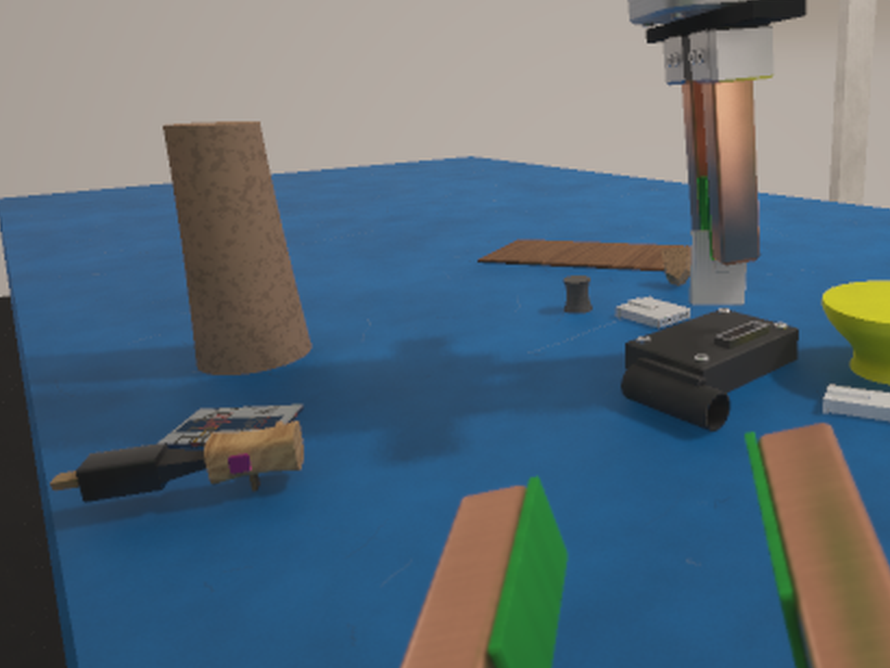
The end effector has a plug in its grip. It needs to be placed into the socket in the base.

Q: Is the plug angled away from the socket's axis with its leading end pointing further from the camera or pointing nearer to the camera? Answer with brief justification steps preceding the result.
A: If it were straight, the plug would be seen about 73° from end-on
It's seen about 81° from end-on
Its tail end leans 81 - 73 = 8° further from the camera, so its leading end points nearer to the camera
So: nearer
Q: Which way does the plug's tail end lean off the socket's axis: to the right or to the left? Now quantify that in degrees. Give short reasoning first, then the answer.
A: Leading end at (716,304)
10 mm back along its center line: (718,280)
If it were straight, that would be at (716,280)
The difference has a component of 1.1 px to the right
At about 2.44 px/mm, that's 1.1 / 2.44 = 0.5 mm
Its tail end leans asin(0.5 / 10) = 3° that way, so its leading end points to the left
So: right, 3°
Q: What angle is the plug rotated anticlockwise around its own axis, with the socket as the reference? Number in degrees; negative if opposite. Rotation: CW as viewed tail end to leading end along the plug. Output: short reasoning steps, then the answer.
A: Across its leading end, its midline runs from (690,304) to (742,303)
Matched to the socket, that would run from (698,306) to (734,301)
So it's rolled about 27° clockwise
So: -27
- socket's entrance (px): (742,330)
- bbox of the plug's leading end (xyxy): [688, 302, 744, 305]
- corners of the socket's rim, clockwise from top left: (718,336), (754,322), (765,324), (729,339)
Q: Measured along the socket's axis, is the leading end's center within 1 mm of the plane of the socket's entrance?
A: no
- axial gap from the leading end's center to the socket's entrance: 8.7 mm
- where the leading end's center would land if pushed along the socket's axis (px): (716,323)
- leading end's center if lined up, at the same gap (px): (742,310)
